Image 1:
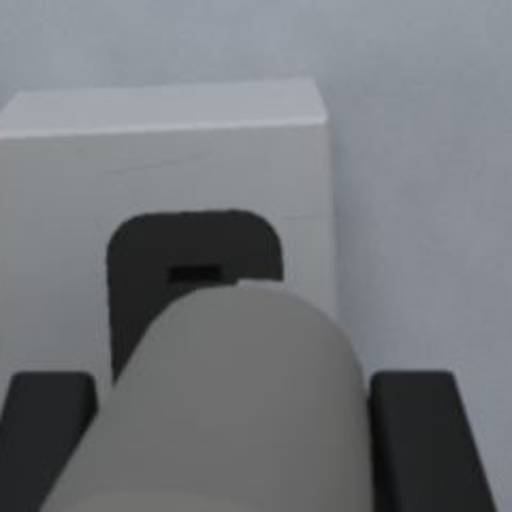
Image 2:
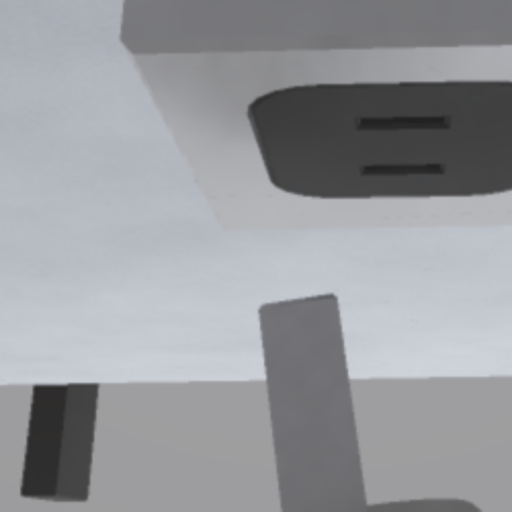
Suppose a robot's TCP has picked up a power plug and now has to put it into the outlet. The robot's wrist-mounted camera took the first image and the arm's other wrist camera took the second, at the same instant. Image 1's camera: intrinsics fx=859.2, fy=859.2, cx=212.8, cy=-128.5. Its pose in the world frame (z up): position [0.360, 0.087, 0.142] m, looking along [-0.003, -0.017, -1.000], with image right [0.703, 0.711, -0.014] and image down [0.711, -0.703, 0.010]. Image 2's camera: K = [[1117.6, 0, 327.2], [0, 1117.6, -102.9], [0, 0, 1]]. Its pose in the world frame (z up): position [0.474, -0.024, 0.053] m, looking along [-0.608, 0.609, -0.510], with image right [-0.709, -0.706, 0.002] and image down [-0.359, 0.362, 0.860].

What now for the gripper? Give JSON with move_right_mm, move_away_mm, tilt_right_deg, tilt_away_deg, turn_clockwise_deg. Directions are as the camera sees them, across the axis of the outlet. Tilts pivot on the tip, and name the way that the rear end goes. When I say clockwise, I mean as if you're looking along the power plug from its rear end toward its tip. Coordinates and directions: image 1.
{"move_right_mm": -8.9, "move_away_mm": 4.1, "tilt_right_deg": 8, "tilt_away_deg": 8, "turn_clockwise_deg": -2}
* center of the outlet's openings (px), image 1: [197, 320]
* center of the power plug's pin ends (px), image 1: [264, 338]
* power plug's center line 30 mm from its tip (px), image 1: [232, 468]
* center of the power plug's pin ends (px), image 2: [300, 302]
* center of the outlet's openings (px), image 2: [402, 147]
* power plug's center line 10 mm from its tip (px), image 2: [316, 431]
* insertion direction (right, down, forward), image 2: [0.00, -0.86, 0.51]
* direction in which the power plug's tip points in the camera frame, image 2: [-0.15, -0.91, 0.38]
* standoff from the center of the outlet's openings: 12.0 mm
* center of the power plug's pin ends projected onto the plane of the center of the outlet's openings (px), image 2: [301, 163]
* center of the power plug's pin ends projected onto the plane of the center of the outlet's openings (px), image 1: [260, 291]
